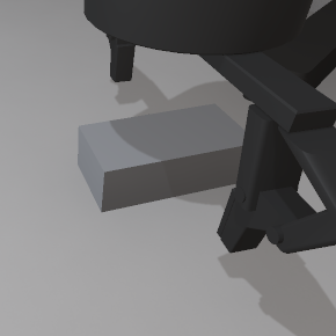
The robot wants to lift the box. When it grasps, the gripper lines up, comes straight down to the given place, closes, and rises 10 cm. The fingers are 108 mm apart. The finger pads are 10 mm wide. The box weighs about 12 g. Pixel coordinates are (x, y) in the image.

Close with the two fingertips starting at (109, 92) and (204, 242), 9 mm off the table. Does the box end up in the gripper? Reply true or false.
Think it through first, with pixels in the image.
Way in: clear.
The fingers overlap it by 12 mm from their tips.
Width at the pads: 32 mm
Once gripped, the pads press on it head-on.
Weight: about 12 g
Center of mass: (162, 154), 5 mm horizontally from the middle of where it's gripped
The pads can hold that.
Answer: true
